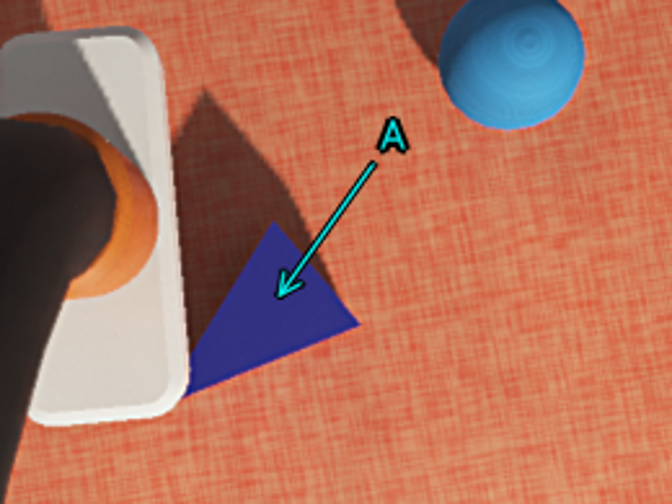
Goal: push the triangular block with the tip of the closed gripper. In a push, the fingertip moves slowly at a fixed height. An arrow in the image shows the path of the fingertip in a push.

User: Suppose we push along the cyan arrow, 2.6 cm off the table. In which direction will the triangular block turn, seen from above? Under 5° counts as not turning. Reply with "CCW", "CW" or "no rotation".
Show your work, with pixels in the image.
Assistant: The push goes from [372, 164] to [280, 294].
In the image, it goes mostly down.
The center of mass is at [264, 315].
The push's line passes through the center of mass.
Pushing down, through the center of mass, slides it with almost no turn.
Answer: no rotation
